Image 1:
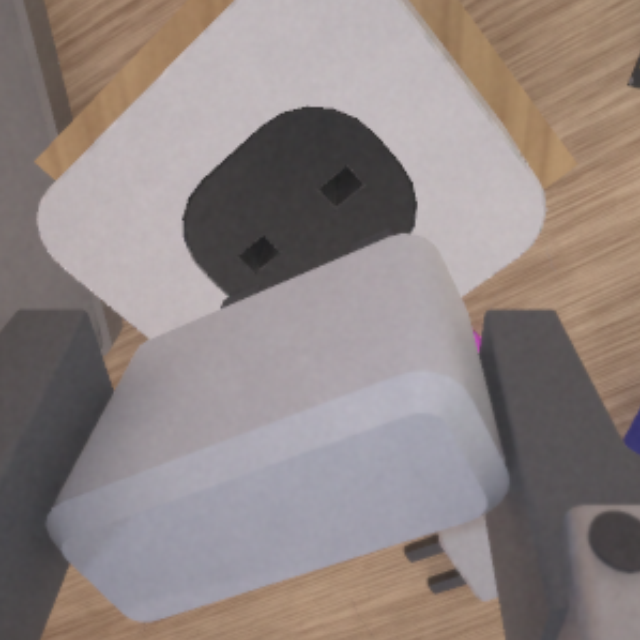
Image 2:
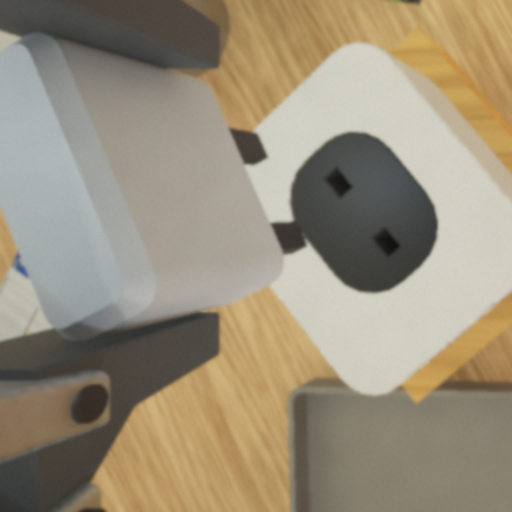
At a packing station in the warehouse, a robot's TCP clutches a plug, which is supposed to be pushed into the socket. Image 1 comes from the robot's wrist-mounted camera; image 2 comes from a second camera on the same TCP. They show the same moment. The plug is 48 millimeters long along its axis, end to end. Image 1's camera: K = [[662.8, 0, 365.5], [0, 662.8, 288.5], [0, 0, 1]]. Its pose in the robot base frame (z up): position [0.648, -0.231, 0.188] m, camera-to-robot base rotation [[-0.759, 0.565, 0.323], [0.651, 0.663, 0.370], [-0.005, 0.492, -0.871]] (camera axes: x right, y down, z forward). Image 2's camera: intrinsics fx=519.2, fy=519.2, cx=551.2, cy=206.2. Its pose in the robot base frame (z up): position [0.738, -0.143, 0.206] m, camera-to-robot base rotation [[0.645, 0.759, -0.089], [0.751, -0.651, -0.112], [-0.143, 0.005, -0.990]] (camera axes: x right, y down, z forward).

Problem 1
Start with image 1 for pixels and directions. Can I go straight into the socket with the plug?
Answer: Not yet. Twist the plug 15° counterclockwise, as seen from its tail end. Move the plug 4 mm left and 6 mm away from the camera. Then push it straight in.
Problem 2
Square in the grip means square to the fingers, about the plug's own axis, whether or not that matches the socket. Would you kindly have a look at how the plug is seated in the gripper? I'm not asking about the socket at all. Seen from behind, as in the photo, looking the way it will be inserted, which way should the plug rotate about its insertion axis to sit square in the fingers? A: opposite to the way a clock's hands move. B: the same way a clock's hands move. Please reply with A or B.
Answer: B
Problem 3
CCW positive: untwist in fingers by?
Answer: -26°
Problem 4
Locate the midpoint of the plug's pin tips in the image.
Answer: (310, 273)
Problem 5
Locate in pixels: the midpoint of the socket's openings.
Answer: (298, 222)
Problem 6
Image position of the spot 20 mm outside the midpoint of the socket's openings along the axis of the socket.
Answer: (287, 270)
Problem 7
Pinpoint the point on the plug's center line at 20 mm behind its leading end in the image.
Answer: (298, 348)
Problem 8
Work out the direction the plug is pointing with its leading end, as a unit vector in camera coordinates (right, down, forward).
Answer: [0.01, -0.49, 0.87]
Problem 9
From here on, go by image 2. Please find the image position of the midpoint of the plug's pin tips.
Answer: (276, 193)
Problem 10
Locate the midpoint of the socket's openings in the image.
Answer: (362, 212)
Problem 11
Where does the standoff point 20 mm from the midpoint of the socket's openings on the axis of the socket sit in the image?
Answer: (320, 213)
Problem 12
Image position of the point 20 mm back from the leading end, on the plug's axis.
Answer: (205, 190)
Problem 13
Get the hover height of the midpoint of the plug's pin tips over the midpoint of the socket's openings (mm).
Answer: 30
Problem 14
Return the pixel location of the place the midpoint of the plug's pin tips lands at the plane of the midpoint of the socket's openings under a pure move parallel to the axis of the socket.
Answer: (346, 195)
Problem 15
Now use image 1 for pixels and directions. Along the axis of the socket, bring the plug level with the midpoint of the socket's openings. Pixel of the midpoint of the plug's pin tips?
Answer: (322, 200)
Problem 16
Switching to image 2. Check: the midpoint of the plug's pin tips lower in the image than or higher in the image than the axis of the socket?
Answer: Higher
